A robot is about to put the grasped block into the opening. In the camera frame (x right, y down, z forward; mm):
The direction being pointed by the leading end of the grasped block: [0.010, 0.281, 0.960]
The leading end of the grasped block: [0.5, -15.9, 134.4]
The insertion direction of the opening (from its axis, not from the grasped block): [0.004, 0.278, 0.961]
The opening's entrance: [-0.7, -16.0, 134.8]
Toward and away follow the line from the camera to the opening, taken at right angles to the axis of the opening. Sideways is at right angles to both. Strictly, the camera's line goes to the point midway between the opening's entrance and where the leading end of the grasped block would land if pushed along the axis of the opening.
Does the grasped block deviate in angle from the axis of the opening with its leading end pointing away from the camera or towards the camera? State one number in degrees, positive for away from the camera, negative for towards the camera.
0

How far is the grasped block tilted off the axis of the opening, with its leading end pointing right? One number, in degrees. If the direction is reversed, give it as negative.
0

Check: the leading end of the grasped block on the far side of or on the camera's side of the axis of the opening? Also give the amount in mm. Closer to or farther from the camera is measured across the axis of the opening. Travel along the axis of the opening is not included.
0 mm

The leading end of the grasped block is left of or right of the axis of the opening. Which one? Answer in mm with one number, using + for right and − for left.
+1
